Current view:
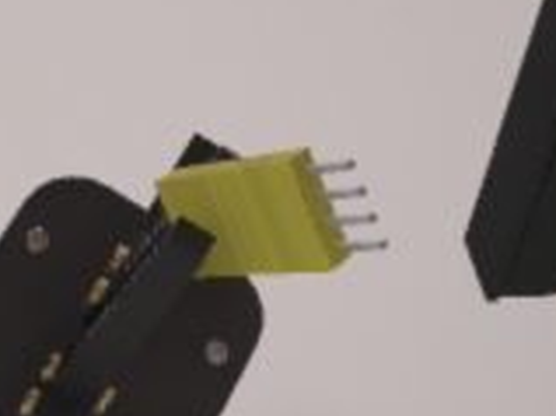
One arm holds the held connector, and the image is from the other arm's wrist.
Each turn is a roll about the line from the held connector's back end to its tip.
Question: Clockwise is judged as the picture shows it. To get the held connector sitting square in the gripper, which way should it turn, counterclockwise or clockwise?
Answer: counterclockwise
